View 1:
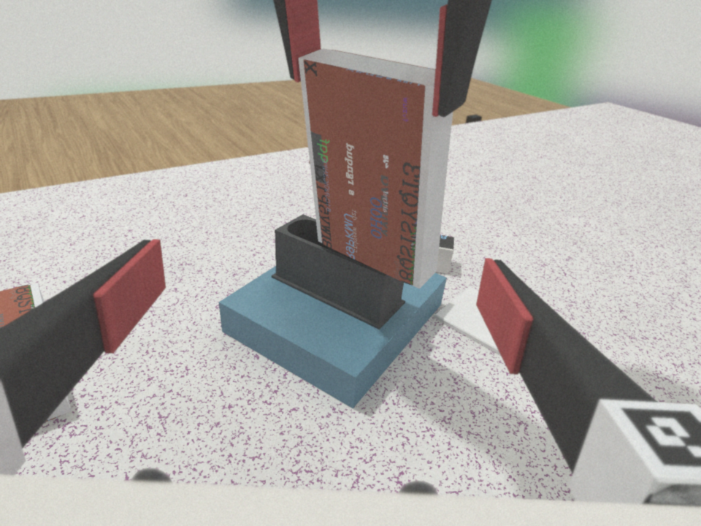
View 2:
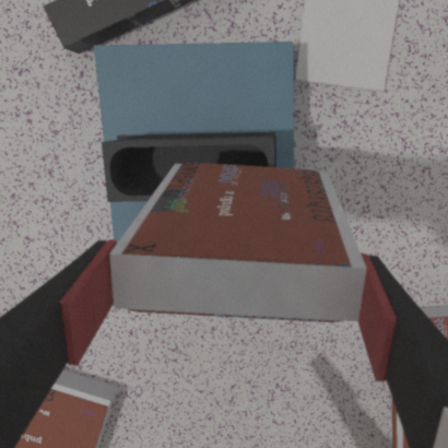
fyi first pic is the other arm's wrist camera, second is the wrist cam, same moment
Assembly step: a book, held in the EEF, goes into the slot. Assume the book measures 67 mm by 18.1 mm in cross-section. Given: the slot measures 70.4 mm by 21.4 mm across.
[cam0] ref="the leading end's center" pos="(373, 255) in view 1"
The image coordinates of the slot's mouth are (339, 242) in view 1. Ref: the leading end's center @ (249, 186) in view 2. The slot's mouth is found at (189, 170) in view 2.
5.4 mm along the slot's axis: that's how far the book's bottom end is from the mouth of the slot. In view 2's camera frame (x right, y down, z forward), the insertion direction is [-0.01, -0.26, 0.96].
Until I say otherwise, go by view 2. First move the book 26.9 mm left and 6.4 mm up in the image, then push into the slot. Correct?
Not yet. Swing the book's back end 9 degrees up in the image, pivoting on its leading end. Roll it 5 degrees counterclockwise, as seen from its back end. Then make that move, and push it straight in.
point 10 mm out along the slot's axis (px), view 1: (340, 226)
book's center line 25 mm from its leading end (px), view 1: (373, 216)
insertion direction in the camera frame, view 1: [-0.07, 0.83, 0.55]
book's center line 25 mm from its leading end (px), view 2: (247, 203)
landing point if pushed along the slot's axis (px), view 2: (250, 184)
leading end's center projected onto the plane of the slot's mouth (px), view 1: (372, 263)
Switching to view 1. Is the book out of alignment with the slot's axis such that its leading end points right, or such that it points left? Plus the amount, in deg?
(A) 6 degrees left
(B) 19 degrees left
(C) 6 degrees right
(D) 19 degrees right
C
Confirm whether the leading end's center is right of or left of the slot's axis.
right
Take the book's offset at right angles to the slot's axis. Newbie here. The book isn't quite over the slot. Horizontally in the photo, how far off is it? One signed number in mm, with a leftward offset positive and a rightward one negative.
-19.4 mm
